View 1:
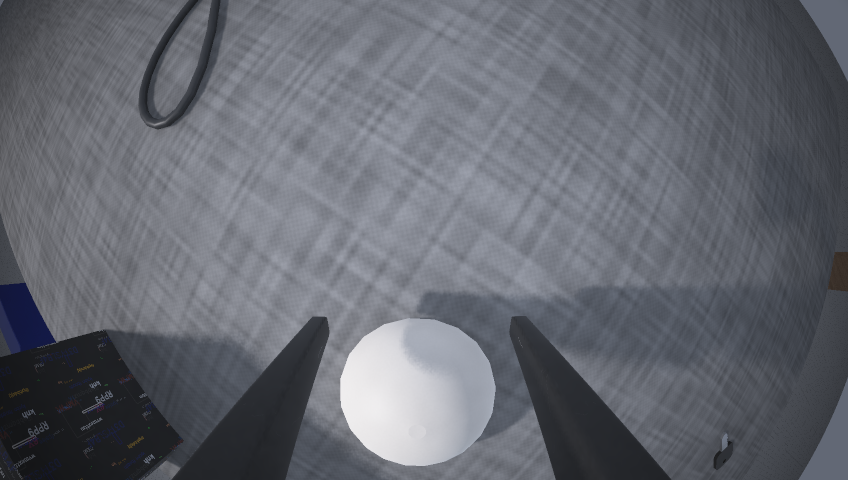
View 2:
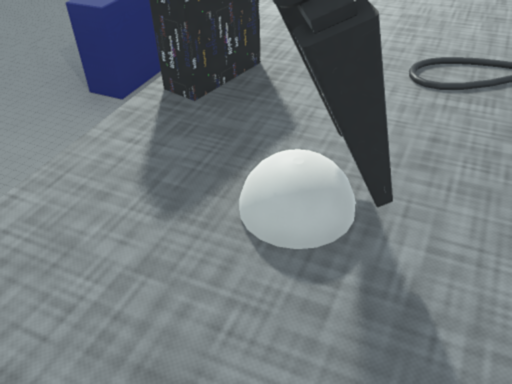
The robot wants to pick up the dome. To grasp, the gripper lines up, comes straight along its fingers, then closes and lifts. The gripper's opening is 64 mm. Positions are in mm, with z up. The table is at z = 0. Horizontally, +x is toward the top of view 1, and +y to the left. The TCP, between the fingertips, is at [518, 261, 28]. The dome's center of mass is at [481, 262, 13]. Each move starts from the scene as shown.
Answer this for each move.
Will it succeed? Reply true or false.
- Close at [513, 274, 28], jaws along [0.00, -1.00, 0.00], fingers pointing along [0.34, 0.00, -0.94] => false
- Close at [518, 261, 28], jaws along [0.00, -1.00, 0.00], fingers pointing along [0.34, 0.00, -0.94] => false
